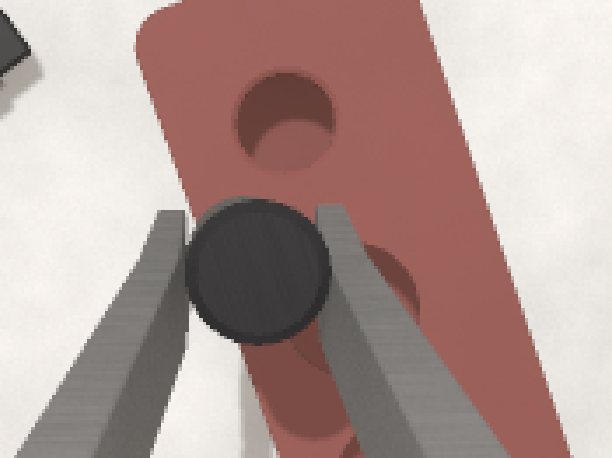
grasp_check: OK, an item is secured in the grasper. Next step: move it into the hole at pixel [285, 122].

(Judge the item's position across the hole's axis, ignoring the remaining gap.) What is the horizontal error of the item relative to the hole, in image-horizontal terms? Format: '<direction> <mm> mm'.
left 9.8 mm

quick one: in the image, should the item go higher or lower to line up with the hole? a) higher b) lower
a

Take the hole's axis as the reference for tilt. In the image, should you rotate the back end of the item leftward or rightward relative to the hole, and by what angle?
Leftward, 3°
